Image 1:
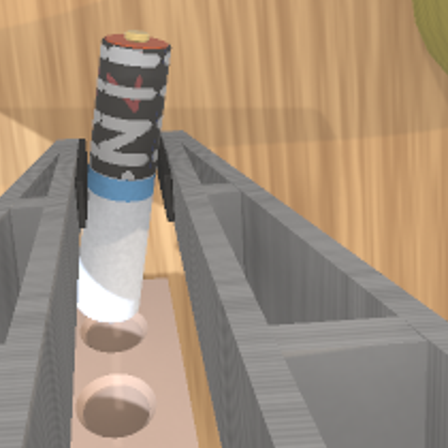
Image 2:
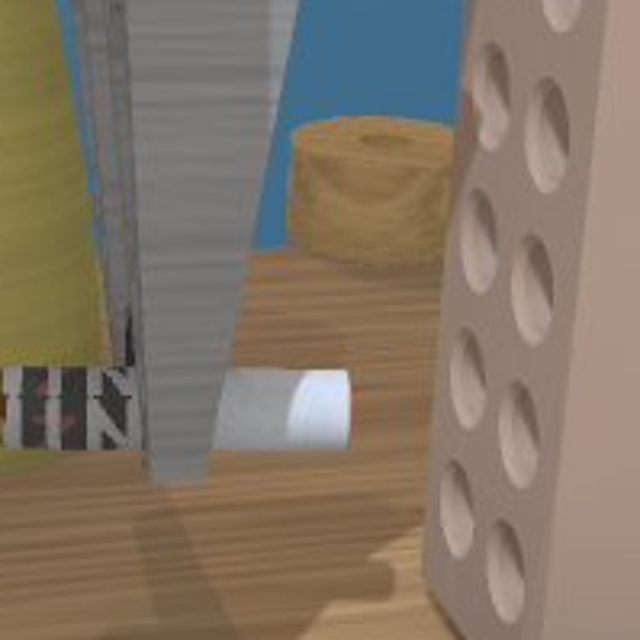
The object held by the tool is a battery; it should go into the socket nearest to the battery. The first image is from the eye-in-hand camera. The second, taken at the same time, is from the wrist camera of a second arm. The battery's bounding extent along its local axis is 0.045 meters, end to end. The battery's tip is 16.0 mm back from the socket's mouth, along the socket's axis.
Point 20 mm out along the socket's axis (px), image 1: (105, 293)
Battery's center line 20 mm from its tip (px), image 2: (191, 409)
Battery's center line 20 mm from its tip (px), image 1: (119, 189)
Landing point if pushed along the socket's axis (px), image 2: (465, 403)
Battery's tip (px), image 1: (107, 303)
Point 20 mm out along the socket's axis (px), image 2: (318, 388)
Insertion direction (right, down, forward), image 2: [0.97, -0.07, 0.24]
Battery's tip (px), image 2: (347, 410)
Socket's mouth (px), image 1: (116, 403)

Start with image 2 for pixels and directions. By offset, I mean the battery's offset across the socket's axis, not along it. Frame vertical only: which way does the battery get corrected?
Toward the top

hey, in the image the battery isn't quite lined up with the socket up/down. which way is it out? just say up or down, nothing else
down

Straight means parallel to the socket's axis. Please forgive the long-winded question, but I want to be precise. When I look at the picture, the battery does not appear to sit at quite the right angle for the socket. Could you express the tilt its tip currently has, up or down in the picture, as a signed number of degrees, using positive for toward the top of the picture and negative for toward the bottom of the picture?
-4°

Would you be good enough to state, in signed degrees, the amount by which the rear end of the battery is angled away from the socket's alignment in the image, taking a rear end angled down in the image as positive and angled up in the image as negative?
-4°

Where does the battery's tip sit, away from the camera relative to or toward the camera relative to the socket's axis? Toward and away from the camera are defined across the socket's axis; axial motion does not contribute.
Away

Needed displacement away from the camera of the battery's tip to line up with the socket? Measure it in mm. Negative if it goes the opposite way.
-1.2
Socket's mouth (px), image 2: (467, 379)
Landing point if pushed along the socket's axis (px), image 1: (114, 388)

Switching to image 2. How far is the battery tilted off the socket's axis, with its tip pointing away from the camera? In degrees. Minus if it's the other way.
-10
